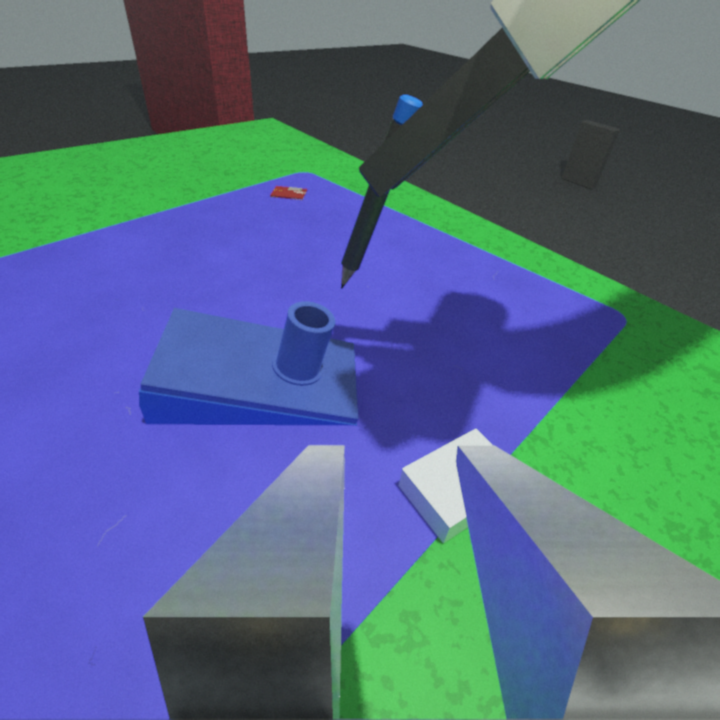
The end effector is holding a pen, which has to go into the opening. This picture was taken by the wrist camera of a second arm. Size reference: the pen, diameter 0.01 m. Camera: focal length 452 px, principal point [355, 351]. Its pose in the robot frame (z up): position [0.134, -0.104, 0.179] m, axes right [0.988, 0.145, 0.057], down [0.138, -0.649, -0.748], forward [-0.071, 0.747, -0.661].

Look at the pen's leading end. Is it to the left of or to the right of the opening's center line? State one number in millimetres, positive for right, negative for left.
10.4
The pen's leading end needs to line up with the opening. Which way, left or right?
left
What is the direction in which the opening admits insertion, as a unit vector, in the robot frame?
[-0.22, -0.04, -0.97]
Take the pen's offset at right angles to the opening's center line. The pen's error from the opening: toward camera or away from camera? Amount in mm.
Away from camera, 26.6 mm.
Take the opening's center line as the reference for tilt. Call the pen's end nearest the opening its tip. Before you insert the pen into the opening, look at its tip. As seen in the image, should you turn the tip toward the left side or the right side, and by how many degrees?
The right side, 2.4 degrees
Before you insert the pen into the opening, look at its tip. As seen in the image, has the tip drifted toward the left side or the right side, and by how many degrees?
The left side, 2.4 degrees
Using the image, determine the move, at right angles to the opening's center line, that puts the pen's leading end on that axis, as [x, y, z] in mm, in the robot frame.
[-9.4, -26.8, 3.2]
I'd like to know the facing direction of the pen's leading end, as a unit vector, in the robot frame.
[-0.26, -0.03, -0.96]
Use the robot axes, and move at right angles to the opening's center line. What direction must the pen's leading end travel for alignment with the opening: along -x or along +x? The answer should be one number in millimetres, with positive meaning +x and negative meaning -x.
-9.4
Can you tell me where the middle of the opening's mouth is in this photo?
[312, 315]
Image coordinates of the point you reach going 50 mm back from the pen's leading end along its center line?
[373, 202]
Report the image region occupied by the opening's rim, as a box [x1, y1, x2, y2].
[294, 304, 329, 327]
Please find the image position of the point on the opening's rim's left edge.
[294, 310]
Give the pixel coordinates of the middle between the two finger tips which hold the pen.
[376, 180]
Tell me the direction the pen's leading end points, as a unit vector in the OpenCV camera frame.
[-0.32, 0.70, 0.64]
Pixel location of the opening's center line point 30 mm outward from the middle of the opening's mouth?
[326, 264]
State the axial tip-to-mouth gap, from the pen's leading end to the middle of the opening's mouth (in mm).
3.4 mm
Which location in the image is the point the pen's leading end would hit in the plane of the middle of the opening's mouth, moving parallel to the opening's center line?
[339, 293]
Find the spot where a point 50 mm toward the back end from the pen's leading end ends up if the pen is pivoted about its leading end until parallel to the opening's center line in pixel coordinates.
[369, 200]
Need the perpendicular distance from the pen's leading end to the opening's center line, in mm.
28.6 mm
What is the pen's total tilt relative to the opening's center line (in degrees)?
2.5 degrees
